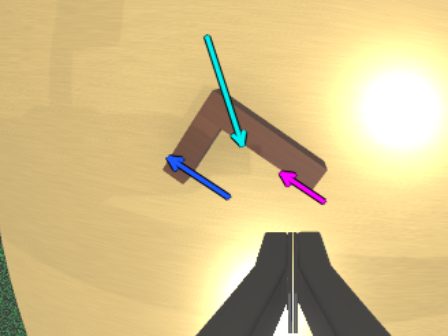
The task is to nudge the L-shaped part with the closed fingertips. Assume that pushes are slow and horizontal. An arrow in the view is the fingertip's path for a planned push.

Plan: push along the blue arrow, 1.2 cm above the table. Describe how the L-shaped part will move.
It slides, and turns clockwise by about 30° (seen from above).
